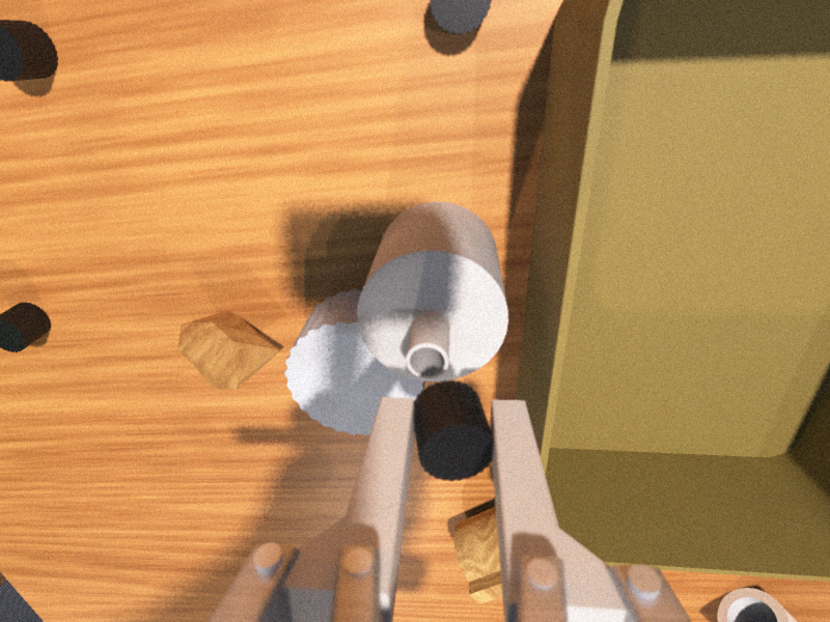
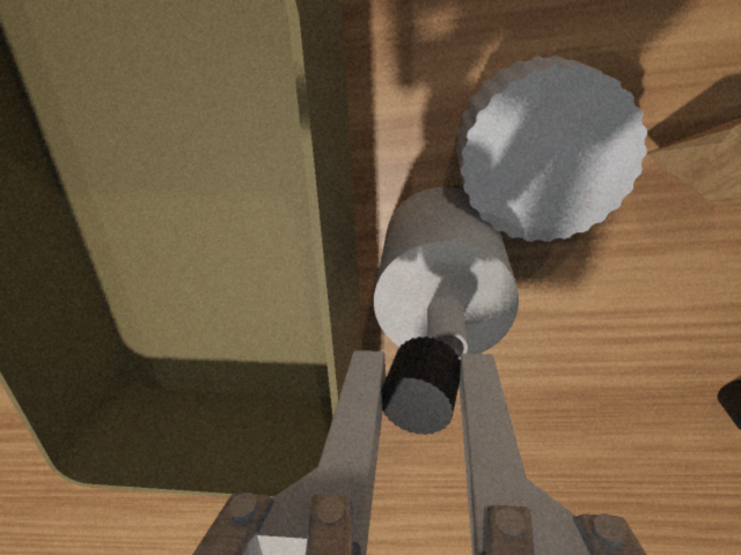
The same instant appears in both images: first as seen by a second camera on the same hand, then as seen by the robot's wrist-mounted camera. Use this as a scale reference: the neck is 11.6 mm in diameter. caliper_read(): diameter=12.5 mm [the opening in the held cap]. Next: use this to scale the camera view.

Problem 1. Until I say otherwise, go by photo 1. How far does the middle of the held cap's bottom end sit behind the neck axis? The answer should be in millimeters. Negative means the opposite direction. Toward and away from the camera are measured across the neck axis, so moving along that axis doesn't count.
+4.6

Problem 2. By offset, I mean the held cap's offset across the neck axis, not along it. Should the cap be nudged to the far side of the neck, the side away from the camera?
No

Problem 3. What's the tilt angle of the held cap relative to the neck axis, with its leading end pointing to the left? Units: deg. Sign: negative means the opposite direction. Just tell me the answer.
+10.9

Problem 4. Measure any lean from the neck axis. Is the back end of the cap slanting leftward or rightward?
It slants rightward.

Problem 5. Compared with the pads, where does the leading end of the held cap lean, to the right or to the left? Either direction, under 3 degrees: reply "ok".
left
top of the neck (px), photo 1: [427, 361]
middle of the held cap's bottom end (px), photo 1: [446, 408]
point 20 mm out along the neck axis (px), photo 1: [422, 411]
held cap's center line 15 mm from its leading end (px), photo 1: [457, 452]
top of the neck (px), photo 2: [447, 348]
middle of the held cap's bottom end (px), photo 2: [428, 364]
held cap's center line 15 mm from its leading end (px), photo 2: [415, 405]
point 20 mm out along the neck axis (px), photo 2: [449, 399]
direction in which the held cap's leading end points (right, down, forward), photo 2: [0.28, -0.48, 0.83]
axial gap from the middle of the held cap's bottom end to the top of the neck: 12.8 mm
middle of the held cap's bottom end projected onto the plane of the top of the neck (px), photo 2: [428, 333]
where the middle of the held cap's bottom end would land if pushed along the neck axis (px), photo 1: [447, 377]
